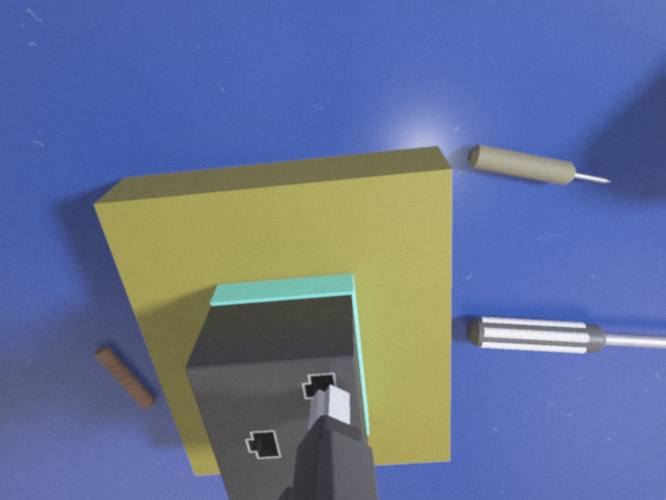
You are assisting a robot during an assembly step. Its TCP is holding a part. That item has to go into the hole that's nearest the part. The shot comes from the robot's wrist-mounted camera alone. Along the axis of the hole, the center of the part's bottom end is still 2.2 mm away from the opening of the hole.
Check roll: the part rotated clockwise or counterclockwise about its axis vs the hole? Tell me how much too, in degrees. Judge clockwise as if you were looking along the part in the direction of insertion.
clockwise, 35°

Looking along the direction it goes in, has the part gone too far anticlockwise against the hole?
No

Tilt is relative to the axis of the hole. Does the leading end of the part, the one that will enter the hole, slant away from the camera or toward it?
away

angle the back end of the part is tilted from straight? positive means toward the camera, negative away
+3°

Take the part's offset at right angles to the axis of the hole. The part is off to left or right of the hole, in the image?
Right

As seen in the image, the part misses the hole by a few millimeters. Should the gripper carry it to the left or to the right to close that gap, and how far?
To the left, 2.3 mm

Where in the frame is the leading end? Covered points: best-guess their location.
(330, 401)

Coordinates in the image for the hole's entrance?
(323, 389)

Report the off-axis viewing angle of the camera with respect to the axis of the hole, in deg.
45°

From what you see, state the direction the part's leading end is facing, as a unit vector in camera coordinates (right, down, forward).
[0.03, -0.43, 0.90]

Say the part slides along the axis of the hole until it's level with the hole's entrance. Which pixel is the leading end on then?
(330, 396)

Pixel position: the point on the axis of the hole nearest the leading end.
(323, 395)

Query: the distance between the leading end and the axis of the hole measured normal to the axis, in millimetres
3.4 mm
